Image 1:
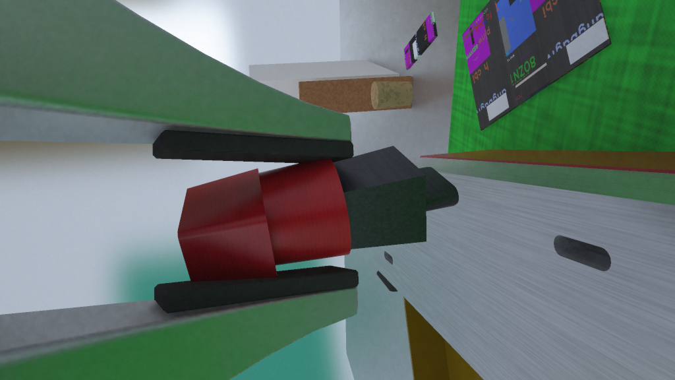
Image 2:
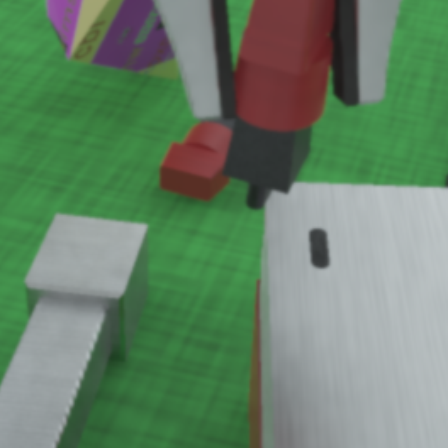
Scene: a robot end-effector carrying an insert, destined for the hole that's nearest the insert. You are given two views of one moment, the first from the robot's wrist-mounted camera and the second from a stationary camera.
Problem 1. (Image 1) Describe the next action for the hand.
Swing the insert's rear end 5 degrees up in the image, pivoting on its leading end. Turn it 18 degrees counterclockwise, as seen from its rear end. Move the insert 13.6 mm down in the image and 5.3 mm toward the camera. Then guide it straight in.

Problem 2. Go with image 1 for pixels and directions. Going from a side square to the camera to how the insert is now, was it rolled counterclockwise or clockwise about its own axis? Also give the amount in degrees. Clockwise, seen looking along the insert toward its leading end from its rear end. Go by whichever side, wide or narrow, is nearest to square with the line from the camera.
clockwise, 28 degrees

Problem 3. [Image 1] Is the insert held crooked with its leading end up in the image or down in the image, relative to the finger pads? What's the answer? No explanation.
up

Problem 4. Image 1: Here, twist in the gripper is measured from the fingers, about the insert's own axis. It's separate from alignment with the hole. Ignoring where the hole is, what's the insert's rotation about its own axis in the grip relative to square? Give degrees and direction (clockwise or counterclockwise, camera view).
28° clockwise
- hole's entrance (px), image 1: [579, 252]
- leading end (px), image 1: [442, 184]
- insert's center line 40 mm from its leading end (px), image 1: [198, 231]
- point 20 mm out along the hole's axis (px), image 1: [464, 268]
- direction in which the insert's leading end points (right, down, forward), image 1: [0.97, -0.18, 0.17]
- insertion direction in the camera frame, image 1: [0.98, -0.10, 0.18]
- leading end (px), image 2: [262, 191]
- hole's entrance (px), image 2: [319, 247]
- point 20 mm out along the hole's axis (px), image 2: [328, 162]
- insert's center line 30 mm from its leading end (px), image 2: [288, 38]
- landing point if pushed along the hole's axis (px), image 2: [256, 275]
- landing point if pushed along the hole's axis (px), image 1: [543, 174]

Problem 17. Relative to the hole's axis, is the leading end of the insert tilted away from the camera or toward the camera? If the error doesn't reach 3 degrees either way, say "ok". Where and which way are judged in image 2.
ok
